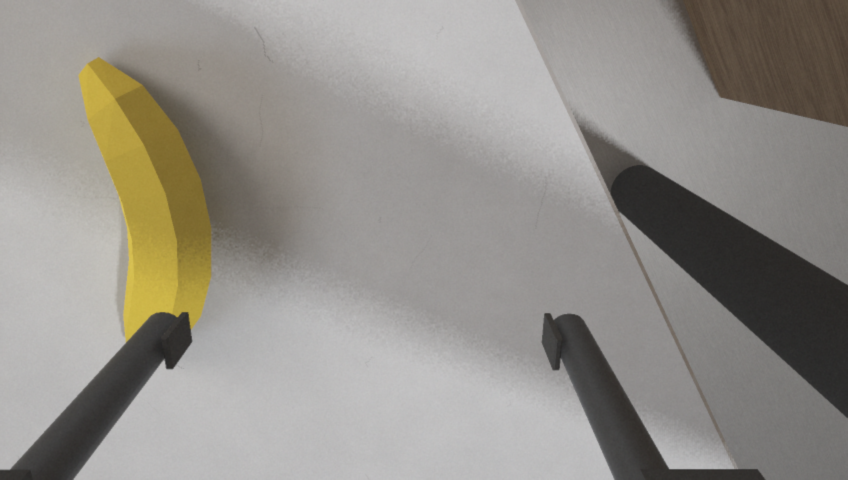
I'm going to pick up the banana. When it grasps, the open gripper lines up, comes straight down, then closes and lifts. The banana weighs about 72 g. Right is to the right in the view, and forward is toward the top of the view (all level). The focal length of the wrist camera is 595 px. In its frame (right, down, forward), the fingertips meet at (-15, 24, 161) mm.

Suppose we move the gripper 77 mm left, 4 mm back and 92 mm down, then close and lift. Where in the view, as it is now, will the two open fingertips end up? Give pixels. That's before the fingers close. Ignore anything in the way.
(86, 232) and (315, 233)

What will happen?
It's held firmly, and lifts cleanly.

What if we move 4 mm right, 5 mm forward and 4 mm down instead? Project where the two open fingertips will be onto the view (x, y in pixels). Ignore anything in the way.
(208, 302) and (554, 303)

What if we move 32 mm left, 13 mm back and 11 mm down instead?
(100, 349) and (424, 350)

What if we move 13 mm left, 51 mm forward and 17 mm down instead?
(139, 126) and (495, 129)
